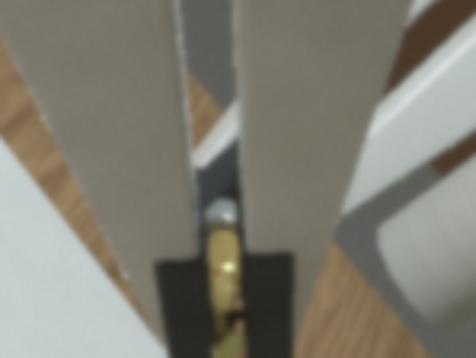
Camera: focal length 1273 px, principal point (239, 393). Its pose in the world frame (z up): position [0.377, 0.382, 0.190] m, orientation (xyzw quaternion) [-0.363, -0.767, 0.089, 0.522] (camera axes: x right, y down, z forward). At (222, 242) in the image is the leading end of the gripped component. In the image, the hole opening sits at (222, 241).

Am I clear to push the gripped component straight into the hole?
Yes. It's lined up and straight, so slide it straight in.

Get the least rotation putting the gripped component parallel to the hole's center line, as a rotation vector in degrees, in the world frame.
[0, 0, 0]

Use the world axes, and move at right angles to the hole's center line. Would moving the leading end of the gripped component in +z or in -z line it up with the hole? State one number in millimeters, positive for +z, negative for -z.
-0.1

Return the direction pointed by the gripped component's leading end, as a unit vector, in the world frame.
[-0.96, 0.00, -0.28]

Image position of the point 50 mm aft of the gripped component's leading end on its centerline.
(228, 327)

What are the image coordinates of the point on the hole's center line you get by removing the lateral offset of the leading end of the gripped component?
(222, 242)

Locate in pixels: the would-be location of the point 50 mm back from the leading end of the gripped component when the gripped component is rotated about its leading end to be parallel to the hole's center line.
(228, 325)

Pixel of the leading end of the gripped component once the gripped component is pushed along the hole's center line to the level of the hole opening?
(222, 241)
